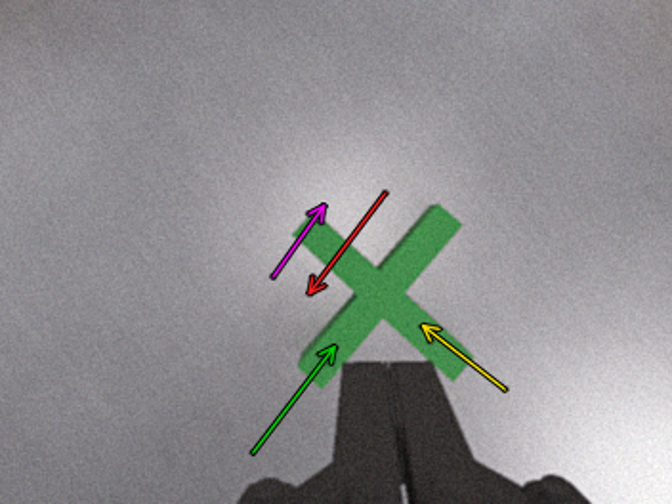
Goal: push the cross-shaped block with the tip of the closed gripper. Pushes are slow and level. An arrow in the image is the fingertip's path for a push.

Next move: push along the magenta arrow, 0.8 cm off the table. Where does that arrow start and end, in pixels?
From [273, 277] to [323, 205]

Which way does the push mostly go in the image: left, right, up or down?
up

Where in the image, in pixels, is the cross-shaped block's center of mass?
[379, 291]

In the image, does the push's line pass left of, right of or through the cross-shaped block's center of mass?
Left of it

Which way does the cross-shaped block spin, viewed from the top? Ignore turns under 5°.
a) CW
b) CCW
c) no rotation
a
